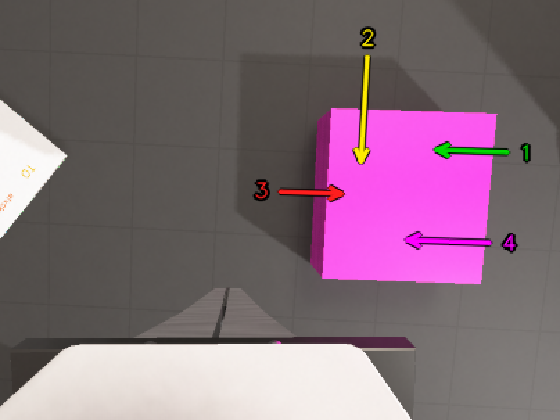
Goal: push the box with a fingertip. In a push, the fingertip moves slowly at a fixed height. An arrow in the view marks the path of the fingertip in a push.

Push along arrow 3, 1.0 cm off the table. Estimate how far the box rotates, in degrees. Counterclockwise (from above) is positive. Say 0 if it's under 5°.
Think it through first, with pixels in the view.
The push goes from (280, 191) to (341, 193).
In the view, it goes mostly right.
The center of mass is at (393, 196).
The push's line passes through the center of mass.
Pushing right, through the center of mass, slides it with almost no turn.
Answer: 0
